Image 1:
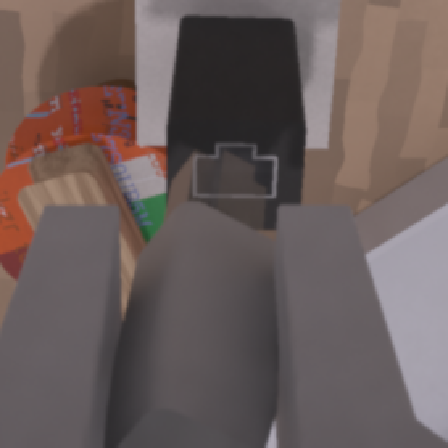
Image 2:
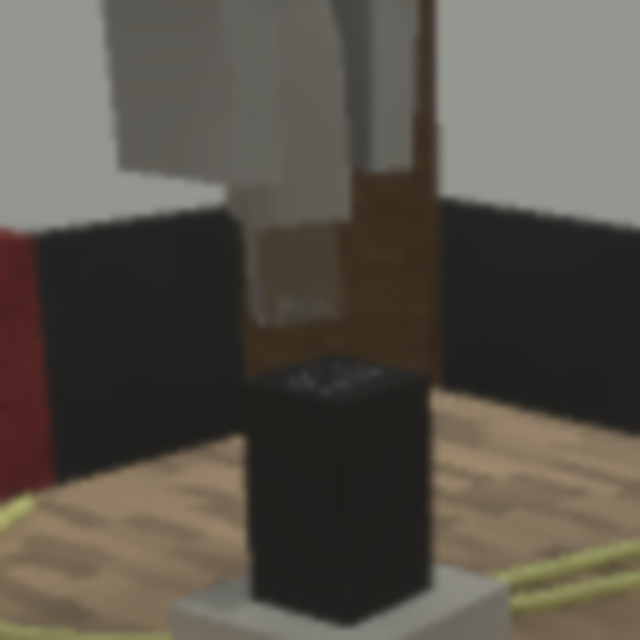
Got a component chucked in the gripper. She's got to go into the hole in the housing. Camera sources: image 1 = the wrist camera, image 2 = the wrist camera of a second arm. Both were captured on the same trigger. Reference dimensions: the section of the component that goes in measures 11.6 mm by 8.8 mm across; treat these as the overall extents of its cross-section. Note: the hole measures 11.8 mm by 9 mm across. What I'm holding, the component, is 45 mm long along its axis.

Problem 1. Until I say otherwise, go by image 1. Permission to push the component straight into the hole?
Not yet. Swing the component's rear end 3° right, pivoting on its tip. Turn it 30° counterclockwise, as seen from its rear end. Shift the component 2.3 mm right and 5.1 mm to the far side. Then slide it straight in.
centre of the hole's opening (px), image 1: (234, 176)
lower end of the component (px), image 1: (219, 183)
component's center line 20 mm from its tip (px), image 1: (205, 283)
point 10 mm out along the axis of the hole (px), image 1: (234, 218)
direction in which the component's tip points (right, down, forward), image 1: [0.02, -0.43, 0.90]
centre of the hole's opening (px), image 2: (336, 377)
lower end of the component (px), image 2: (296, 317)
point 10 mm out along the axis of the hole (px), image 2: (334, 310)
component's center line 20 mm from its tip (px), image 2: (286, 181)
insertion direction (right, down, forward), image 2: [-0.04, 0.94, 0.33]
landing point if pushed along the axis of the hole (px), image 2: (299, 375)
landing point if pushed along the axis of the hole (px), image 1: (220, 148)
